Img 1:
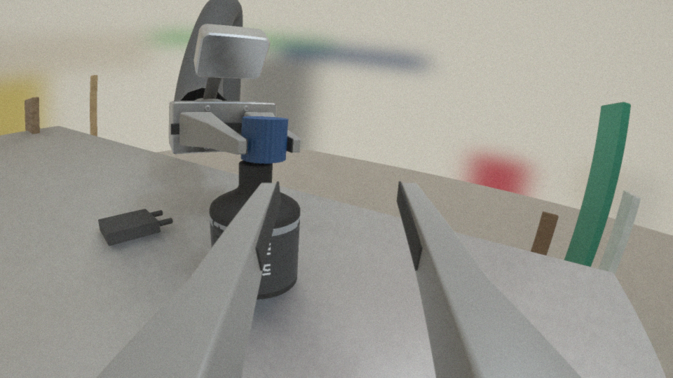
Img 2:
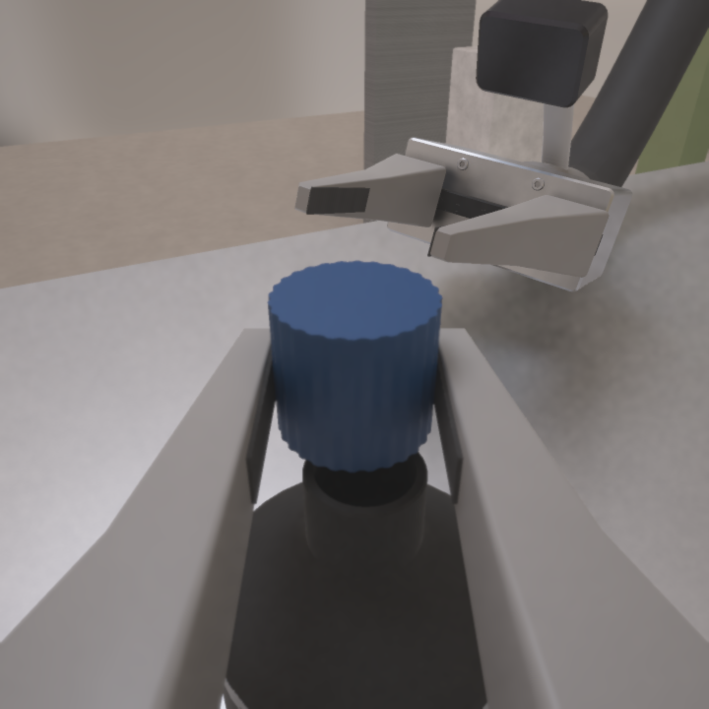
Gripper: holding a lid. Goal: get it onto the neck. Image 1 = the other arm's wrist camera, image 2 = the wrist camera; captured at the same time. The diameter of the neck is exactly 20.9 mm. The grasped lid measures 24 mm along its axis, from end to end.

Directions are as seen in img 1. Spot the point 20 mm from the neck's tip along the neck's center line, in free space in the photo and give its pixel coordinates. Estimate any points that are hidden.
(257, 129)

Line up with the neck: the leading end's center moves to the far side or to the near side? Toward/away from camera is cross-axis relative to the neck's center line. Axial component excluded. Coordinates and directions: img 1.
far side

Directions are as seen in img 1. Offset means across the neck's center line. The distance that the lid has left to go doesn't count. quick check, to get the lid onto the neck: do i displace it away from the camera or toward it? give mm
away from the camera, 7 mm

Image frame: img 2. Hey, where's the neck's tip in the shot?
(365, 468)

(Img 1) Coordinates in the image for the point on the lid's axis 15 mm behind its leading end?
(264, 133)

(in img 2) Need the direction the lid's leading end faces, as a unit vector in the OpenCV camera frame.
[0.00, 0.85, 0.53]

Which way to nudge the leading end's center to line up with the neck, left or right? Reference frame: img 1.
left

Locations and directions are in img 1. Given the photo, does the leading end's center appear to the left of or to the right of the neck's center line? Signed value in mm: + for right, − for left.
4

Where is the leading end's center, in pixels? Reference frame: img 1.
(263, 158)

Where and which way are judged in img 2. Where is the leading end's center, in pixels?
(354, 418)

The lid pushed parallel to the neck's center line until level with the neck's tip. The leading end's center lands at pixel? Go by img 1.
(263, 165)

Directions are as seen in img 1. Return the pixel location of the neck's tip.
(255, 162)

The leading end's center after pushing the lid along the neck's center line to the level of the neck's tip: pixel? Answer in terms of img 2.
(354, 436)

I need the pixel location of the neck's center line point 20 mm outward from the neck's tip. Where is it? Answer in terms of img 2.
(366, 368)

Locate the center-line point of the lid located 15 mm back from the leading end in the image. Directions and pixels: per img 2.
(354, 345)
